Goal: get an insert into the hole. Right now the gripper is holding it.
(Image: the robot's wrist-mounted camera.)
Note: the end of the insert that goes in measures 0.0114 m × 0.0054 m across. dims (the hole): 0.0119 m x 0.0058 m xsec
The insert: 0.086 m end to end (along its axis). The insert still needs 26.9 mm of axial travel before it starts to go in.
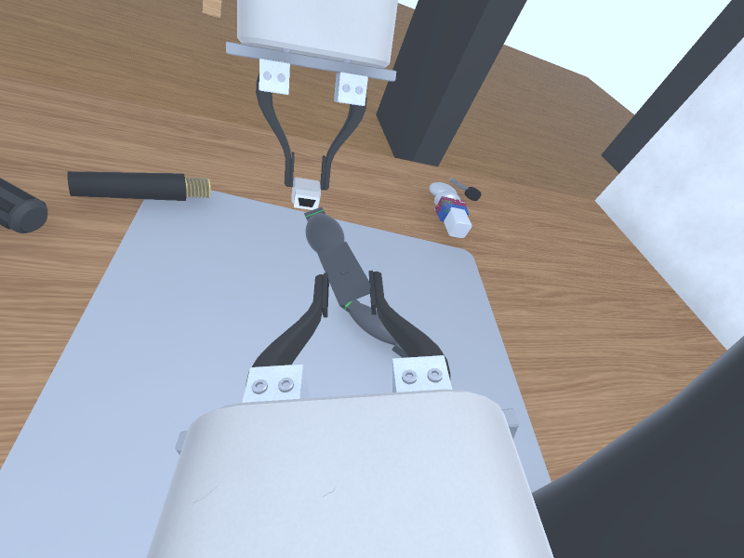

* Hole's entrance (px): [306, 202]
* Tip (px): [314, 213]
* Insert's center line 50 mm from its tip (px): [334, 253]
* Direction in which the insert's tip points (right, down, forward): [-0.33, -0.52, 0.79]
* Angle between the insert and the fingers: 16.3°
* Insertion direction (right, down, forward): [-0.16, -0.60, 0.78]
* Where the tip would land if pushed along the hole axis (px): [312, 194]
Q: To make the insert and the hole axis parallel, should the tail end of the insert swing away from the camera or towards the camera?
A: Away
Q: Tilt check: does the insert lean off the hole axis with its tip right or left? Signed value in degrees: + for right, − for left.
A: -9.6
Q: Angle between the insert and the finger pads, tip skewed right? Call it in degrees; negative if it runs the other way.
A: -15.3
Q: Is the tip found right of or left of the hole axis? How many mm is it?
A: Right, 4.4 mm
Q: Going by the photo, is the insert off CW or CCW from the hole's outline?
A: It's off 26.4° CCW.
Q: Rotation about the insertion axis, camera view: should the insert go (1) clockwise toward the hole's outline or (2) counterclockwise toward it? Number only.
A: 1
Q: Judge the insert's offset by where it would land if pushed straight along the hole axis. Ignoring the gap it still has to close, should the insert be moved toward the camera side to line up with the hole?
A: No
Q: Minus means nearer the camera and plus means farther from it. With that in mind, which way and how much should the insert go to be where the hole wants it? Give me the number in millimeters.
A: +6.1 mm
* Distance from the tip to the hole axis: 7.5 mm
